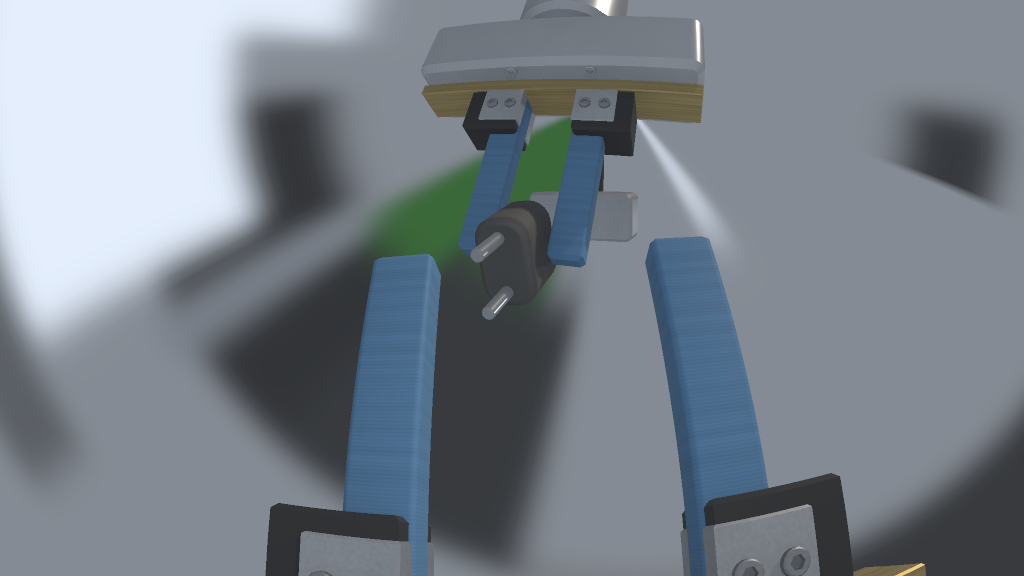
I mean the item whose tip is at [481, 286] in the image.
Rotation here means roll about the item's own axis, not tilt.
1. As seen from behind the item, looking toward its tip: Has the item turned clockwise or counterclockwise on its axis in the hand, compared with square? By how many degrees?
Clockwise, 8°

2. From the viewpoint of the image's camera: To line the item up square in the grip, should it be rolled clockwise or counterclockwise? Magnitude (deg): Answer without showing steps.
Clockwise, 8°

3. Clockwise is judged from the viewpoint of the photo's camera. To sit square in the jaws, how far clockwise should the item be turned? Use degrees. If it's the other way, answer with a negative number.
+8

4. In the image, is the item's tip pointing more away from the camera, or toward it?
Toward
